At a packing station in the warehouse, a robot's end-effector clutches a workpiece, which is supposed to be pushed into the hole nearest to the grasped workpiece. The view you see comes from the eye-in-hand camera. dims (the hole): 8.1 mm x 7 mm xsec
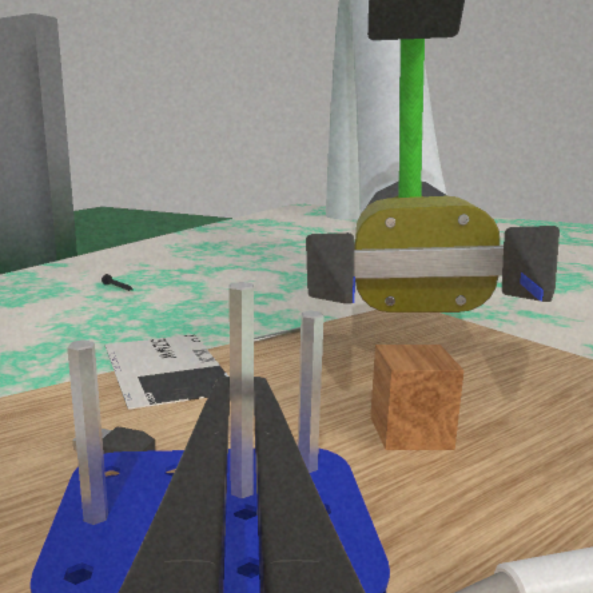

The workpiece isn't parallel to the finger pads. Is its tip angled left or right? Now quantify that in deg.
0°
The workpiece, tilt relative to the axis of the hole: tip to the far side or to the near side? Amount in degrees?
0°
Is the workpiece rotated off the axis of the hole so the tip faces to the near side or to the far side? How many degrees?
0°
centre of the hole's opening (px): (245, 511)
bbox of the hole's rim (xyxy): [233, 503, 257, 519]
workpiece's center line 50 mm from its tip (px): (241, 334)
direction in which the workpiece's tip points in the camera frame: [0.00, 0.96, 0.29]
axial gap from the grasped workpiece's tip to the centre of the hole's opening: 6.9 mm
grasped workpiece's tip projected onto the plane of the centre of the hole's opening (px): (241, 511)
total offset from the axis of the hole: 1.1 mm
